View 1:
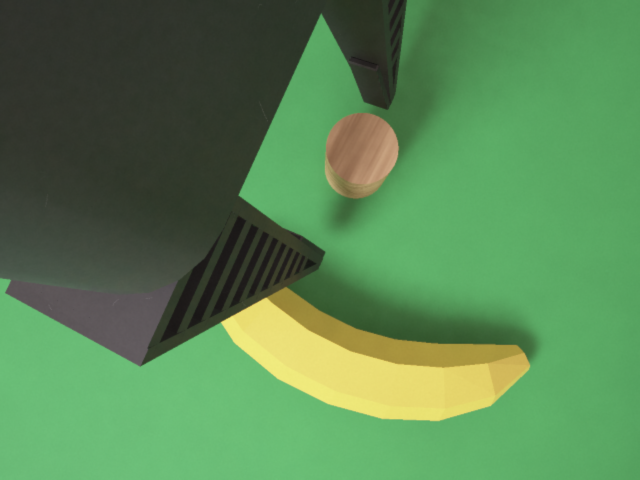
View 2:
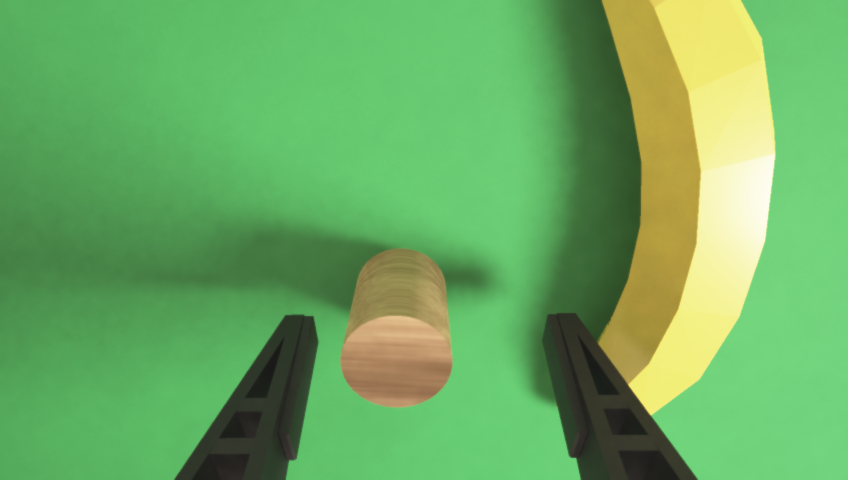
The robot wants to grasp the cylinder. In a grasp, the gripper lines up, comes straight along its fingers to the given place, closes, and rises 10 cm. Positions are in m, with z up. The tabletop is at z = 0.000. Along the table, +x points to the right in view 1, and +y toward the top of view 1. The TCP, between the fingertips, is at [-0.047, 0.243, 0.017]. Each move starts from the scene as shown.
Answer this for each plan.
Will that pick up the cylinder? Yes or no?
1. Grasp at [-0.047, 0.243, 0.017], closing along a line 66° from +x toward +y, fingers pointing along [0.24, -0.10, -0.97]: Yes
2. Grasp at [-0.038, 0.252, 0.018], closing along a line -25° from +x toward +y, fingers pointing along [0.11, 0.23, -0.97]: Yes
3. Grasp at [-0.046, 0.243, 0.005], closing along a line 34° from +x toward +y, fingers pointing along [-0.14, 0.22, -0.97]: Yes
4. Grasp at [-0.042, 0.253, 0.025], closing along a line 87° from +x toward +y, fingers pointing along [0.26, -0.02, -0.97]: Yes
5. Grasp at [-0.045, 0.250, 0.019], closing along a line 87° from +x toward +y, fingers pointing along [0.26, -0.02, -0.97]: Yes
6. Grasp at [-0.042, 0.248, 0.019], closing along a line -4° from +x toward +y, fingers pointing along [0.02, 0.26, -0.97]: Yes
